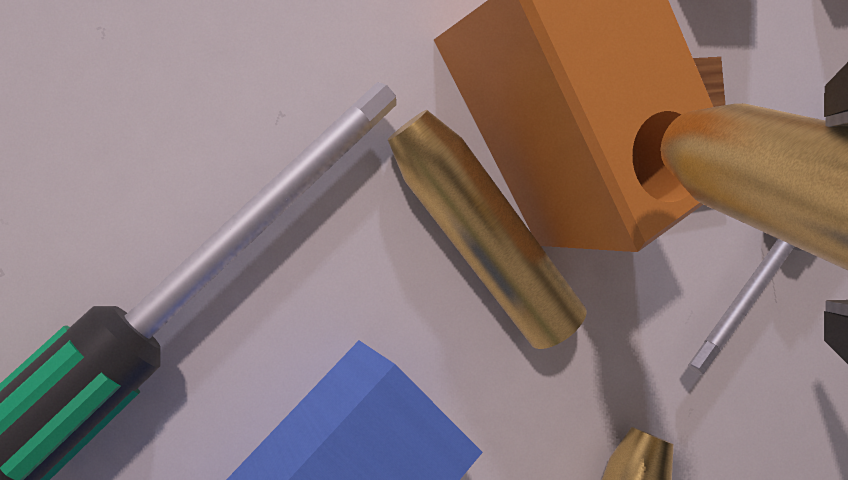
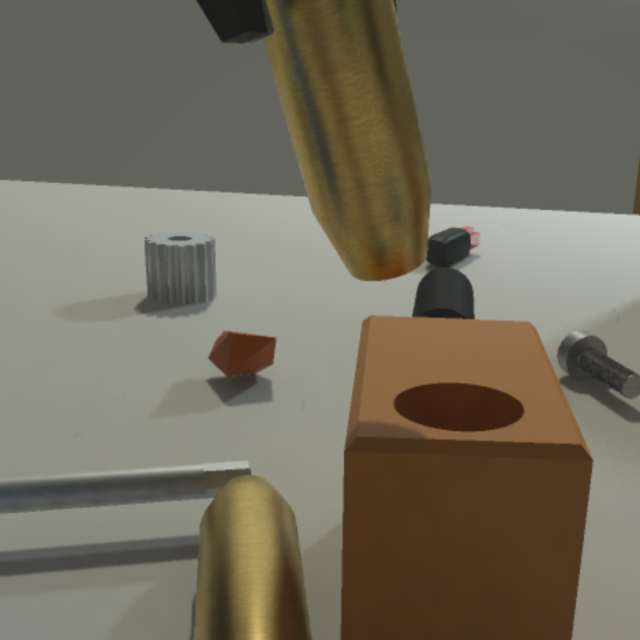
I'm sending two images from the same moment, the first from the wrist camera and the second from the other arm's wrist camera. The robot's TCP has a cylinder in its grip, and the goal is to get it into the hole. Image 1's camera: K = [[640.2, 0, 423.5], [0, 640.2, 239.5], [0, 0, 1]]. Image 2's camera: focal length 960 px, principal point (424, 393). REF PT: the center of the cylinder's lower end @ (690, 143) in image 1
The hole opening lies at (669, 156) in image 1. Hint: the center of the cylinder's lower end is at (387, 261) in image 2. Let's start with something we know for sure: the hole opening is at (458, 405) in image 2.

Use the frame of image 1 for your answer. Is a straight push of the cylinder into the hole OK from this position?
Not yet. Tilt the cylinder's tail end 17 degrees toward the top of the picture and 9 degrees further from the camera, pivoting on its leading end. Shift the cylinder 2 mm toward the bottom of the picture and 14 mm further from the camera. Then guide it straight in.
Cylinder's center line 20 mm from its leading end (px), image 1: (762, 167)
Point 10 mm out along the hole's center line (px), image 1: (701, 152)
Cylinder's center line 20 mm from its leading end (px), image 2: (358, 145)
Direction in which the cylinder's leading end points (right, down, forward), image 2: [0.20, 0.81, 0.55]
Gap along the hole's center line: 22 mm
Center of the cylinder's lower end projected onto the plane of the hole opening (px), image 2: (383, 387)
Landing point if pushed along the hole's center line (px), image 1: (619, 154)
